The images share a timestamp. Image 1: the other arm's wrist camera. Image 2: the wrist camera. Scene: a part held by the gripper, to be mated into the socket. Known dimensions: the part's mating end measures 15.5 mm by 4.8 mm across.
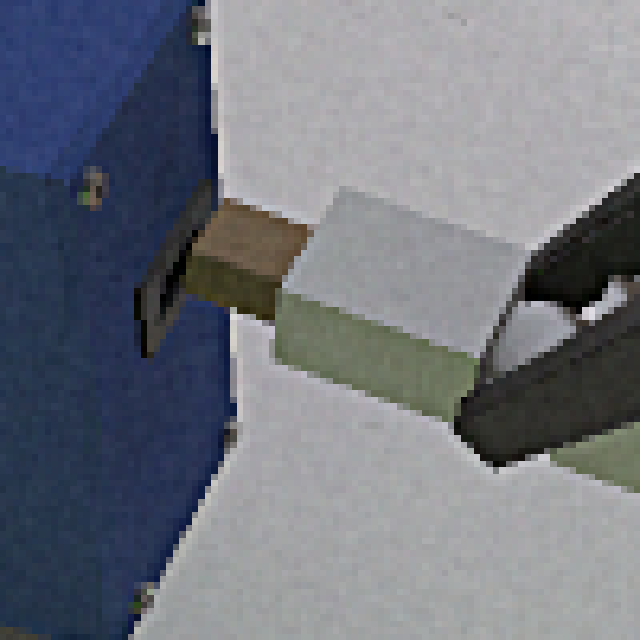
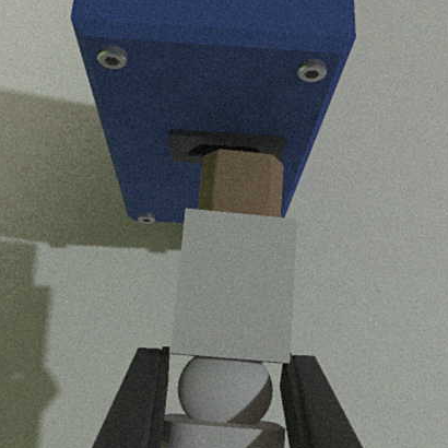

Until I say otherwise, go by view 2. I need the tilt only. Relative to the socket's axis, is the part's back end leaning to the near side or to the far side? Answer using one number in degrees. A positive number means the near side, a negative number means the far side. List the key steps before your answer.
Tip at (244, 156)
30 mm back along its center line: (231, 318)
If it were straight, that would be at (239, 315)
The difference has a component of 4.2 px to the far side
At about 1.2 px/mm, that's 4.2 / 1.2 = 3.5 mm
Its back end leans asin(3.5 / 30) = 7° that way, so its tip points to the near side
Answer: -7

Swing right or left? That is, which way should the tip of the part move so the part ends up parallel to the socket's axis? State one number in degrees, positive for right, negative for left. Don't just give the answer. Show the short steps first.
Tip at (244, 156)
30 mm back along its center line: (231, 318)
If it were straight, that would be at (239, 315)
The difference has a component of 7.8 px left
At about 5.85 px/mm, that's 7.8 / 5.85 = 1.3 mm
Its back end leans asin(1.3 / 30) = 2° that way, so its tip points right
Answer: -2

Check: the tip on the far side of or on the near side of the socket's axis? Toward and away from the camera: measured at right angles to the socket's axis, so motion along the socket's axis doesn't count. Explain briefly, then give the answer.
View 2: tip at (244, 156), socket at (226, 152)
View 1: tip at (207, 237), socket at (181, 269)
Let g be the gap along the axis, d the offset away from view 2's camera, and s the offset to the right in view 2
s ≈ 3.4 mm
In view 2 it looks 0.6 mm out along the axis: 0.89 g + 0.46 d - 0.01 s = 0.6
In view 1 it looks -4.3 mm across the axis (down is positive): 0.67 d - 0.74 s = -4.3
Solving: g = 2.1 mm, d = -2.7 mm
Answer: Near side

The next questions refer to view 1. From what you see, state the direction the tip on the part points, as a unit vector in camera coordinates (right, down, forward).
[-0.93, -0.33, 0.17]

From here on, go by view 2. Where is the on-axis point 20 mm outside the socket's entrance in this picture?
(222, 250)

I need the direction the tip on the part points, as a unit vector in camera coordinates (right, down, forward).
[0.08, -0.96, 0.27]

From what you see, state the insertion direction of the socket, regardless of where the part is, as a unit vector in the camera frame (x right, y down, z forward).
[0.03, -0.93, 0.38]

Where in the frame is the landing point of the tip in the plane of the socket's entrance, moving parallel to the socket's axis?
(244, 146)

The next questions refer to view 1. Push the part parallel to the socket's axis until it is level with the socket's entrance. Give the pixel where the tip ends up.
(190, 233)
